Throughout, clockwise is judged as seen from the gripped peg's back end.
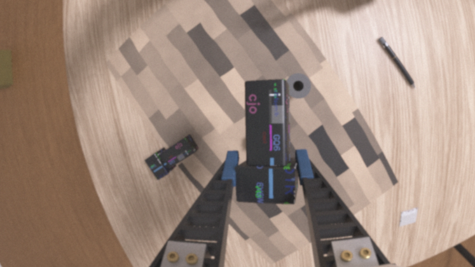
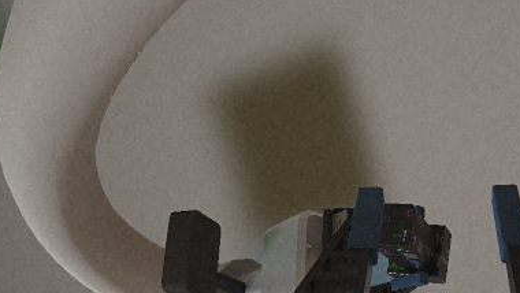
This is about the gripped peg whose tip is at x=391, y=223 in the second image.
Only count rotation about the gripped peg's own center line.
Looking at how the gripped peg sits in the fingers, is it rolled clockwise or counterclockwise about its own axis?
counterclockwise
